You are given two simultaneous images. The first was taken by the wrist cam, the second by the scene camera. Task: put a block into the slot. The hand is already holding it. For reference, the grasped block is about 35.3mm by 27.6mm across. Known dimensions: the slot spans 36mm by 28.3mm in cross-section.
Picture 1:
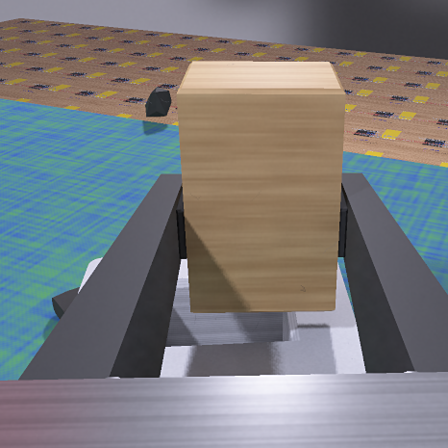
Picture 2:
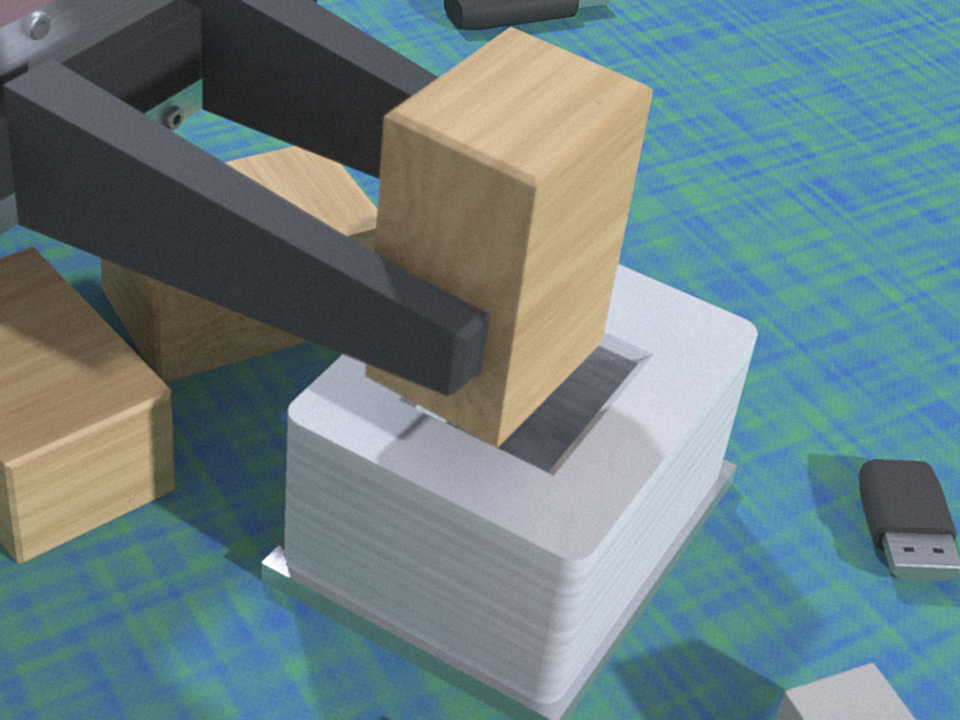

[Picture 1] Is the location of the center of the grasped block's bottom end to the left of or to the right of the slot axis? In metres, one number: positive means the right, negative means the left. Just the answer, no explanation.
0.0112
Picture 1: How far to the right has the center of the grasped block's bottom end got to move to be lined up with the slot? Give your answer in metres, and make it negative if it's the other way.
-0.0112
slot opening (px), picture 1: (221, 307)
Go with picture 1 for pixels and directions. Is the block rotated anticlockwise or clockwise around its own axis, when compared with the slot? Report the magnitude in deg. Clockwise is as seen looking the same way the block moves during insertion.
clockwise, 3 deg
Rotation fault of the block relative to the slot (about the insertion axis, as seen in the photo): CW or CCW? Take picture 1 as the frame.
CW
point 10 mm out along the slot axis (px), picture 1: (220, 276)
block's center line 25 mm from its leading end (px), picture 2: (501, 252)
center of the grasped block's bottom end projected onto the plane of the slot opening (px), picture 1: (263, 314)
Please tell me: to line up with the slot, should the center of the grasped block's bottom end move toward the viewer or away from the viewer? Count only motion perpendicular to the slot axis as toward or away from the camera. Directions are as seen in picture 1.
away
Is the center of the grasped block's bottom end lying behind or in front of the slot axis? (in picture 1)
in front
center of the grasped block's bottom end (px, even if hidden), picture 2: (485, 362)
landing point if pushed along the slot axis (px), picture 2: (480, 401)
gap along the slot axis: 0.0094 m
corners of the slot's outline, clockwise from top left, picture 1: (160, 282), (282, 278), (291, 336), (149, 342)
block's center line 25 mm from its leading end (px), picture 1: (262, 198)
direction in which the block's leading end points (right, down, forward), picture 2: [-0.10, 0.74, 0.66]
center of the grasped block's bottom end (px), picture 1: (263, 284)
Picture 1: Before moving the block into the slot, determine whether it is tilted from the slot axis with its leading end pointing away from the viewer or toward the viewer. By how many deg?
0 deg
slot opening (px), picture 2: (529, 376)
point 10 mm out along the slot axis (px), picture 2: (535, 336)
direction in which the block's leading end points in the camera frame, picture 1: [-0.01, 0.90, 0.43]
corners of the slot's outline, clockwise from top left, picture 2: (512, 297), (640, 355), (549, 464), (413, 398)
